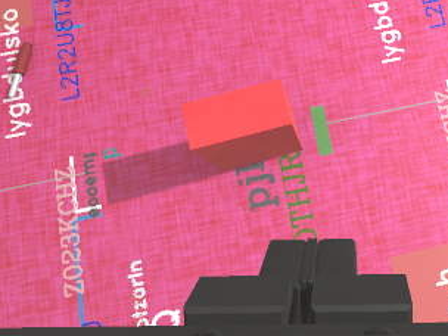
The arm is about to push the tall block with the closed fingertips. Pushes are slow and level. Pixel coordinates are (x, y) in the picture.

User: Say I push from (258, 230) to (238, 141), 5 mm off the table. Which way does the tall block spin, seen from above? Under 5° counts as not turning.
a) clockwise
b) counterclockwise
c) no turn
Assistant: a
